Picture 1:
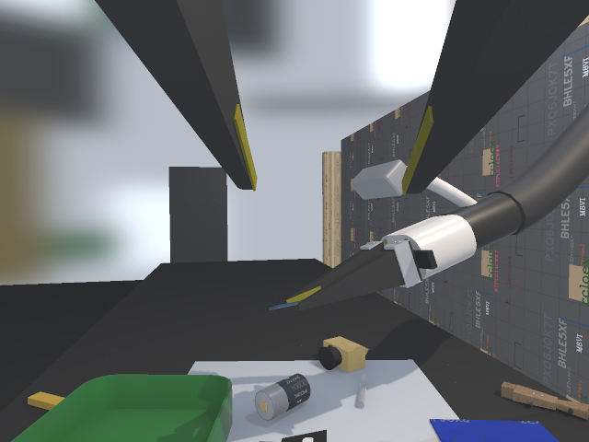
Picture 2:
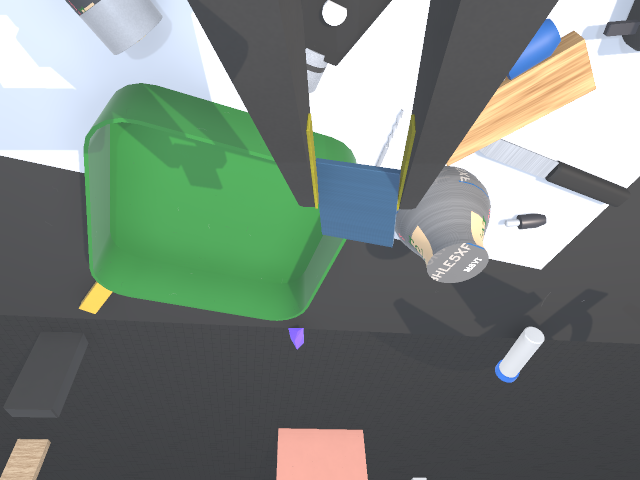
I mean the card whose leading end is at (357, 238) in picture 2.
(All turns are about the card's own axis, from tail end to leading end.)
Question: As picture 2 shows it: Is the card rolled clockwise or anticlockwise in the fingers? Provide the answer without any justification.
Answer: clockwise
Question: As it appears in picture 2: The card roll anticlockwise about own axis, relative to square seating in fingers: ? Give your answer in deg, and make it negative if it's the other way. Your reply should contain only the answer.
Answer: -13
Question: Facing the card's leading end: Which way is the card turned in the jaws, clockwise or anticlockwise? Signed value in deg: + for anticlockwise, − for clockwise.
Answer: 13
